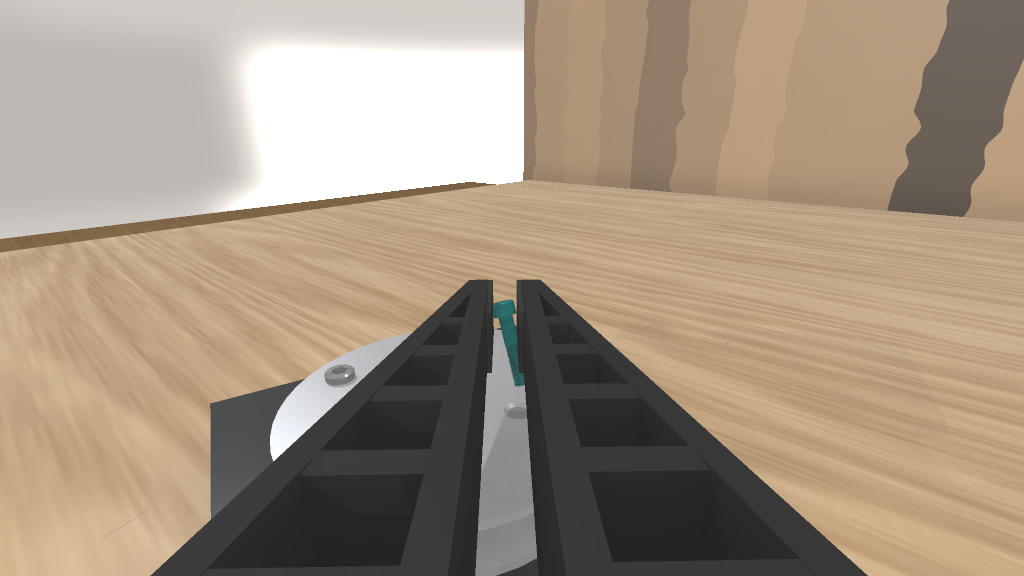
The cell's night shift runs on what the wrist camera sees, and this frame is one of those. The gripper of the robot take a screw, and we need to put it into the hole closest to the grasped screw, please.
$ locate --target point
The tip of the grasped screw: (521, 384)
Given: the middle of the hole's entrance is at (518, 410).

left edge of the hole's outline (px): (507, 410)
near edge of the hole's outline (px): (518, 417)
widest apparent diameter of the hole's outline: 22 px
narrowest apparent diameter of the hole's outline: 13 px
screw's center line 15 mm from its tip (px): (504, 311)
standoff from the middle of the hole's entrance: 6 mm
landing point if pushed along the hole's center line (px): (521, 410)

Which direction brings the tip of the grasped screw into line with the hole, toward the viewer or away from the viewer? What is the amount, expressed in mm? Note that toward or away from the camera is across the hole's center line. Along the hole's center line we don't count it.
0 mm

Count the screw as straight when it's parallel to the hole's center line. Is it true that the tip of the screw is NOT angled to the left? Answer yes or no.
yes

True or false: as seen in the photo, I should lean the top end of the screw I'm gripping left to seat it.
False

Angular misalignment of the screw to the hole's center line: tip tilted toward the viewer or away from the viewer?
toward

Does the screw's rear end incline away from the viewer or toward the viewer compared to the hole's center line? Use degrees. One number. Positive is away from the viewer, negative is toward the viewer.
16
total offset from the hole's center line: 1 mm
